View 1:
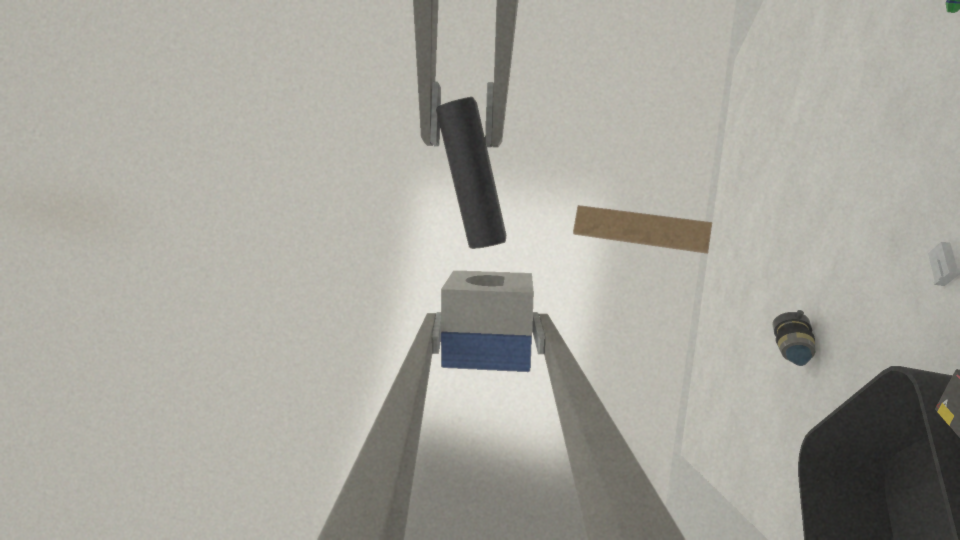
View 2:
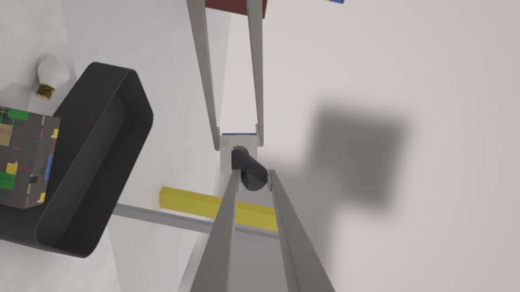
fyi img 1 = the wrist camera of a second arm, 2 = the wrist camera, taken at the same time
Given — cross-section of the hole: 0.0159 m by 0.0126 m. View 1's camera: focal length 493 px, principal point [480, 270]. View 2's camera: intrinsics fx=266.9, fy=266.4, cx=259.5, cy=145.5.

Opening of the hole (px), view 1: [489, 280]
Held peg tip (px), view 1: [492, 242]
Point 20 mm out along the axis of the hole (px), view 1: [491, 219]
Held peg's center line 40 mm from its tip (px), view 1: [463, 115]
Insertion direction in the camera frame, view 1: [-0.02, 0.98, 0.21]
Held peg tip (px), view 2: [237, 159]
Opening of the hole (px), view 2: [238, 155]
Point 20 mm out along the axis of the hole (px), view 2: [238, 162]
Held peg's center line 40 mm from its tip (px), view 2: [253, 175]
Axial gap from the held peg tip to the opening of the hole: 12.6 mm
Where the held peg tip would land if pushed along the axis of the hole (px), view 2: [237, 155]
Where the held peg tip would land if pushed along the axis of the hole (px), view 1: [491, 280]
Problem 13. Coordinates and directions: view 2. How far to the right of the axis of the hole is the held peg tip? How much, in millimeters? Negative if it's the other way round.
-0.6
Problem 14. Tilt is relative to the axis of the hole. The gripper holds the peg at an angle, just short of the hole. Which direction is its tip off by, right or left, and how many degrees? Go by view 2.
Left, 14 degrees
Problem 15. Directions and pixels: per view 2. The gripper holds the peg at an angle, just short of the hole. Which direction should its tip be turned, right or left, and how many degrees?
Right, 14 degrees
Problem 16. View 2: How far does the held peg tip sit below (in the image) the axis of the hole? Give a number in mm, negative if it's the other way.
-0.3
